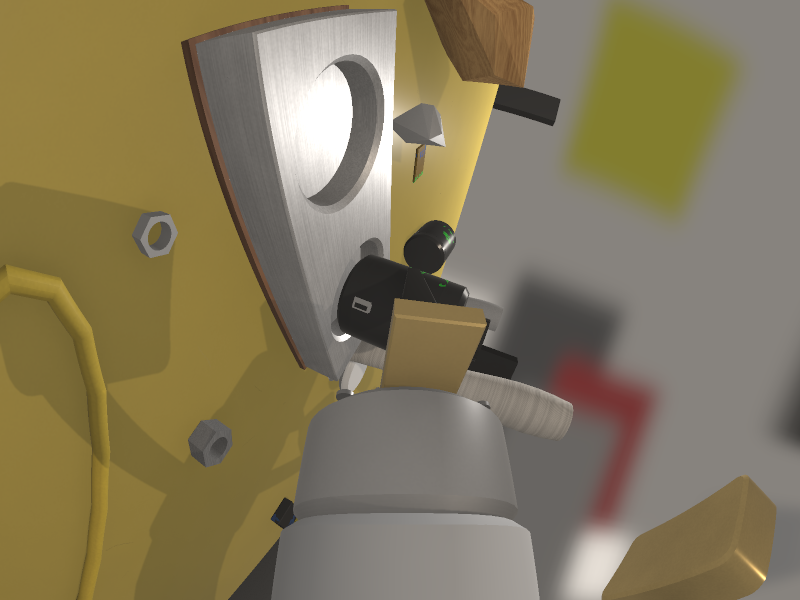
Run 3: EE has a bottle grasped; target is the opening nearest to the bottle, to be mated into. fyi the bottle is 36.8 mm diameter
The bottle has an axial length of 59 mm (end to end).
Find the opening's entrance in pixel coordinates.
[359, 290]

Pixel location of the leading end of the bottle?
[356, 292]

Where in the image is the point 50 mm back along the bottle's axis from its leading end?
[463, 333]

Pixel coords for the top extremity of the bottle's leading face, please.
[369, 258]

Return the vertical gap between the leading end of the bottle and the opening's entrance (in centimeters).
0.02 cm

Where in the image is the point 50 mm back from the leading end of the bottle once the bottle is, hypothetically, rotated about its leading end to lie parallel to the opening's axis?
[463, 333]

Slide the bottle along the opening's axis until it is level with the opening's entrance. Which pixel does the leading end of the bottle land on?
[355, 292]

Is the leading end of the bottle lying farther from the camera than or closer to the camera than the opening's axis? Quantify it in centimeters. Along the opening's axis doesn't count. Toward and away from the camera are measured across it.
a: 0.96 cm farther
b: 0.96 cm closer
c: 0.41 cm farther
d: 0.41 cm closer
d

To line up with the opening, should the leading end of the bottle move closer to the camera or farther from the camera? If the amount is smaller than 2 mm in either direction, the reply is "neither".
farther

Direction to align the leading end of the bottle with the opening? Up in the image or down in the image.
up

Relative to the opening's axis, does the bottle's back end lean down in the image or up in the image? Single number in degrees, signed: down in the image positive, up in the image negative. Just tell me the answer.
0
